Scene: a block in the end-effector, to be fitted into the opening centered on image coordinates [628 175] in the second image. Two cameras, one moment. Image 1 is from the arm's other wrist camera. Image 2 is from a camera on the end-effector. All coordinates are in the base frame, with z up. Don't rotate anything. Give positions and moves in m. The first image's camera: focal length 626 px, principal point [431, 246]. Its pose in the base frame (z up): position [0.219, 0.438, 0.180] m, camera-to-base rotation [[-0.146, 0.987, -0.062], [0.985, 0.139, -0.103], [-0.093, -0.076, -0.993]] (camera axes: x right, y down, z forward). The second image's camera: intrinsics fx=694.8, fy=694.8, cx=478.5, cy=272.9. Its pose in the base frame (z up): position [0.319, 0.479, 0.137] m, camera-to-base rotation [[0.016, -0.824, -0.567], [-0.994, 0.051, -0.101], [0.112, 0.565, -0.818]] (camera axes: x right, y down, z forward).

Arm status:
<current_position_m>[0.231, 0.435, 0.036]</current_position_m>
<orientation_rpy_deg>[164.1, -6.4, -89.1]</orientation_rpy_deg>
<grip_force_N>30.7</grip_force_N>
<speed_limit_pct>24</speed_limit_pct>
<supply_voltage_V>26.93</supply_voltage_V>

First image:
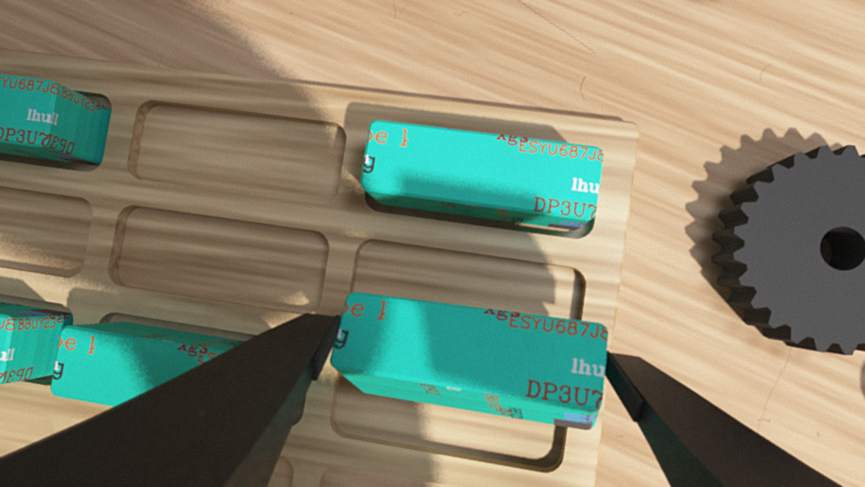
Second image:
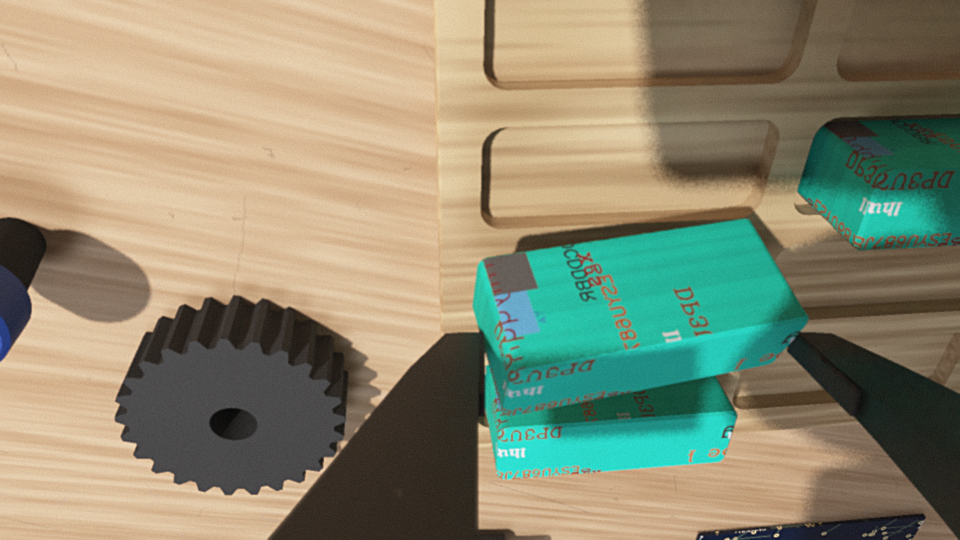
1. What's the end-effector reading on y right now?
0.435 m
